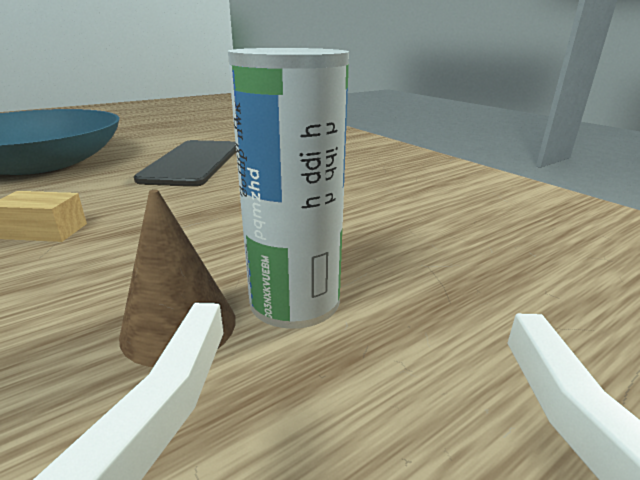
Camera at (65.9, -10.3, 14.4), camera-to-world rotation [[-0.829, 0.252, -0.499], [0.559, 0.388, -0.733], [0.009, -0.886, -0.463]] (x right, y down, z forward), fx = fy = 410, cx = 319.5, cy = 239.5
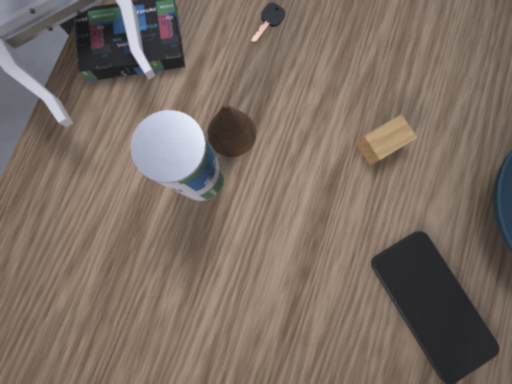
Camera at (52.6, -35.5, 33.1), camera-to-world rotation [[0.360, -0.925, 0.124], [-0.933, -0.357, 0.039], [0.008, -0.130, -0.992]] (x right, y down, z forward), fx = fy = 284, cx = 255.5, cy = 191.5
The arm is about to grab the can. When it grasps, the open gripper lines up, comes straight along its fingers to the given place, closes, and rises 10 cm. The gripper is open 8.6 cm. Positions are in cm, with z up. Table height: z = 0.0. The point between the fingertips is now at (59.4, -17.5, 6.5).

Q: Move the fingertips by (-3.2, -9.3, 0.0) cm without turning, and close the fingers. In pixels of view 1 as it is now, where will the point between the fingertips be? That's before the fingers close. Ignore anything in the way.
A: (296, 203)

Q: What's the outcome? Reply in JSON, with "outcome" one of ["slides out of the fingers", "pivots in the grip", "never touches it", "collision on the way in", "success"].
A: {"outcome": "success"}

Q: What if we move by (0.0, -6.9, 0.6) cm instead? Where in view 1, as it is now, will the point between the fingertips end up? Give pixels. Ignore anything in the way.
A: (259, 223)

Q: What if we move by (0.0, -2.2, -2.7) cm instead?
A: (321, 350)

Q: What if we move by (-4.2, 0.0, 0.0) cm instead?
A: (458, 281)

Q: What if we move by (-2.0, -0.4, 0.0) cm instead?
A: (403, 295)

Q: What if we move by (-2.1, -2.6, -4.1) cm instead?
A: (358, 350)

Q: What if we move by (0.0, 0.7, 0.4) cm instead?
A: (382, 327)

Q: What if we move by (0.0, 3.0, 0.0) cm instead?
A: (442, 390)

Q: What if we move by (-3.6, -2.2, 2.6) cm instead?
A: (408, 195)
